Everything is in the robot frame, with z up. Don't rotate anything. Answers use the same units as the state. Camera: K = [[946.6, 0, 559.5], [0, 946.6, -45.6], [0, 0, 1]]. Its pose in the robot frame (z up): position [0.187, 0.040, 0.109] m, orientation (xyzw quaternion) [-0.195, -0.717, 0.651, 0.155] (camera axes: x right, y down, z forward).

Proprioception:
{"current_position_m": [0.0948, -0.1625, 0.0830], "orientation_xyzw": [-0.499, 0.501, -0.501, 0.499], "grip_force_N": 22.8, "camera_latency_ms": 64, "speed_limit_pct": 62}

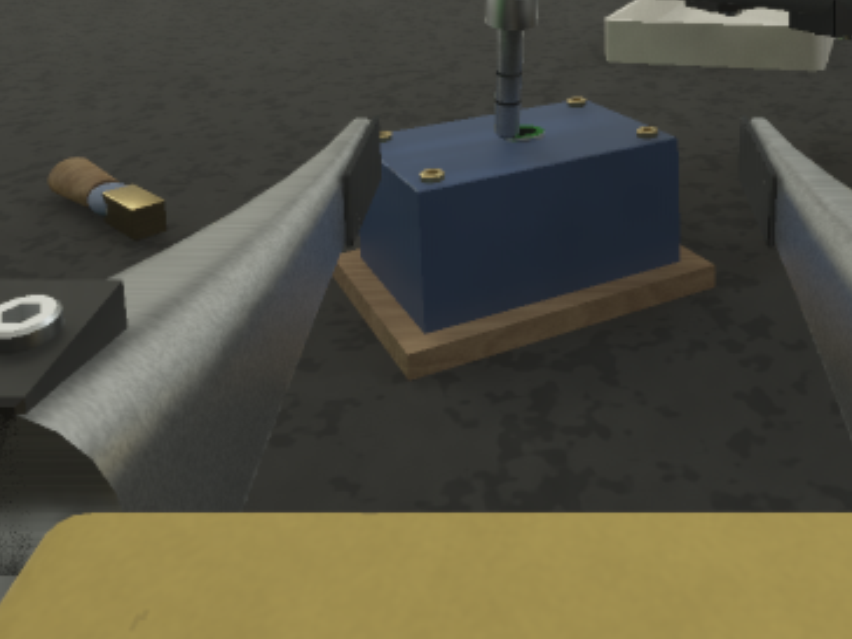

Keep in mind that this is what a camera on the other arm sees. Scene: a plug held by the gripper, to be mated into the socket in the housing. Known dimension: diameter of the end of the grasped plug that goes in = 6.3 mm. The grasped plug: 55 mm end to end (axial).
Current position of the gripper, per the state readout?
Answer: [0.0948, -0.1625, 0.0830]
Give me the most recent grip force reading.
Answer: 22.8 N
